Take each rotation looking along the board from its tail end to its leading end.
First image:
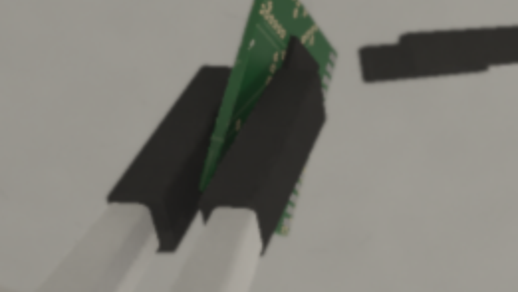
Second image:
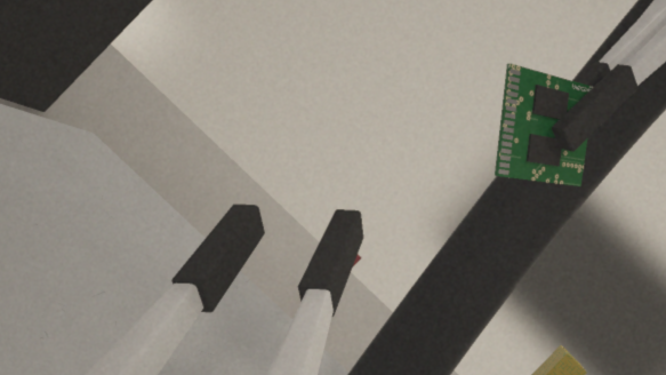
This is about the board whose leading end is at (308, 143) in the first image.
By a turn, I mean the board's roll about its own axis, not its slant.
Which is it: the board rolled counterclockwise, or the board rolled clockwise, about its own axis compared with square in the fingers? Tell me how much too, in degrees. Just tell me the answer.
Clockwise, 9°
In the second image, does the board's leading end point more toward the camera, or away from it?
Toward
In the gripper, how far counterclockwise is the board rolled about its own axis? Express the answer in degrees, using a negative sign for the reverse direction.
-9
